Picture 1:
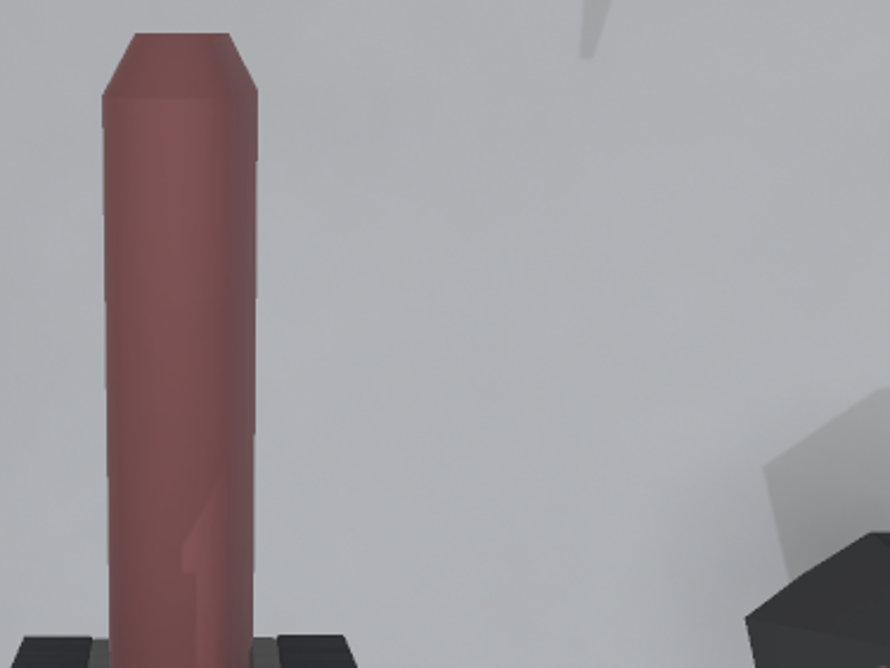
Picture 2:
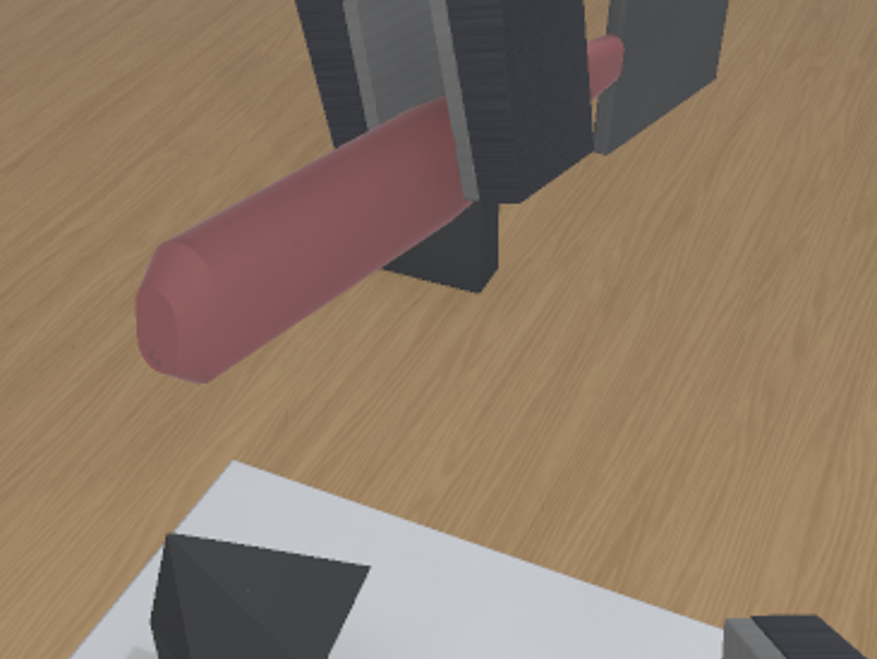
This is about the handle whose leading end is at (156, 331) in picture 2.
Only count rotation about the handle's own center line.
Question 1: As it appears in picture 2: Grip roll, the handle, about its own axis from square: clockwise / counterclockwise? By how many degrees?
clockwise, 15.1 deg
